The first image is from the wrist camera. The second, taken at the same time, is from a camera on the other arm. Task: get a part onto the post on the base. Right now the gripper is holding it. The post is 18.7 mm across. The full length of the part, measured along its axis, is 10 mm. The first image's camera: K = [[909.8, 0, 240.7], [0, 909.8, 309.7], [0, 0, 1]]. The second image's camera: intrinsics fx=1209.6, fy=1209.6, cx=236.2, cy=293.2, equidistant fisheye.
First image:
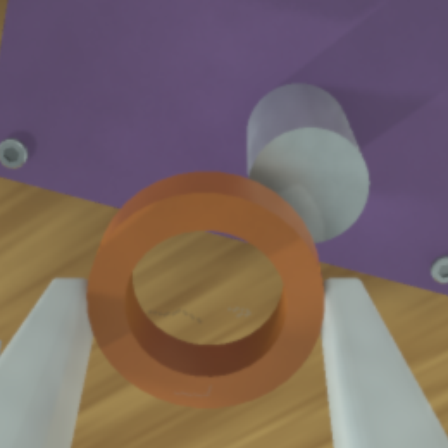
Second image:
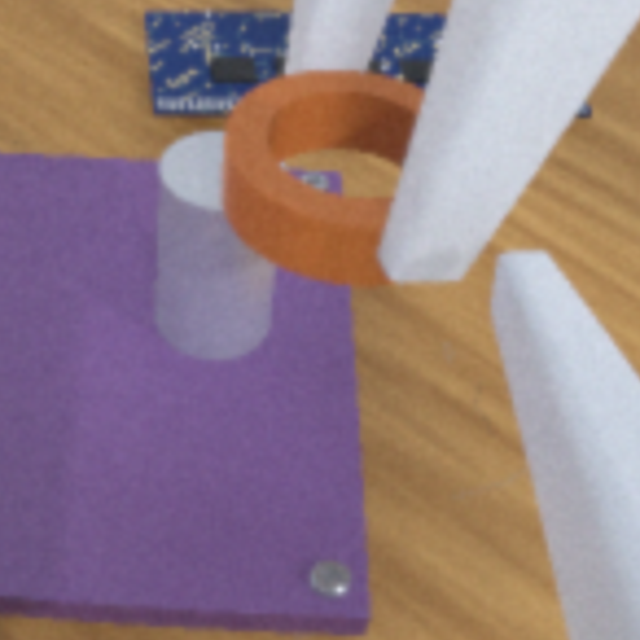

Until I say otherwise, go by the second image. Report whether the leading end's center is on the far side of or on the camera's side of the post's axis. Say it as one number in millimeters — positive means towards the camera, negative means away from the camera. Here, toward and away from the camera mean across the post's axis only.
9.9
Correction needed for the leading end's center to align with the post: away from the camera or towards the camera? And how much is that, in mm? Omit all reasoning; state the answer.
away, 9.9 mm
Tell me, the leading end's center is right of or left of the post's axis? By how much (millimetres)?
right, 17.9 mm
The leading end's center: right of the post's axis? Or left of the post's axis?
right
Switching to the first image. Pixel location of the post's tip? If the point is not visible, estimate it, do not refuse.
(308, 187)
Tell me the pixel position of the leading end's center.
(208, 278)
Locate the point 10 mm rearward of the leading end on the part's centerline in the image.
(205, 305)
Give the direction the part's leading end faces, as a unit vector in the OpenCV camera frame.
[0.00, -0.44, 0.90]
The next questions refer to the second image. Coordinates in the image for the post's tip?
(223, 169)
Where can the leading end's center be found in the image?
(346, 201)
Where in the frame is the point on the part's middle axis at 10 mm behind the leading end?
(355, 143)
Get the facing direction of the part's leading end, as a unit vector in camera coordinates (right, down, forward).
[-0.06, 0.72, 0.69]
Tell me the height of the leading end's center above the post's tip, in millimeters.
4.6 mm
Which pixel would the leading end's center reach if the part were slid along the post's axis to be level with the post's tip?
(342, 226)
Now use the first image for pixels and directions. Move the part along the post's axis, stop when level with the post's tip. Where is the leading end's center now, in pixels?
(209, 266)
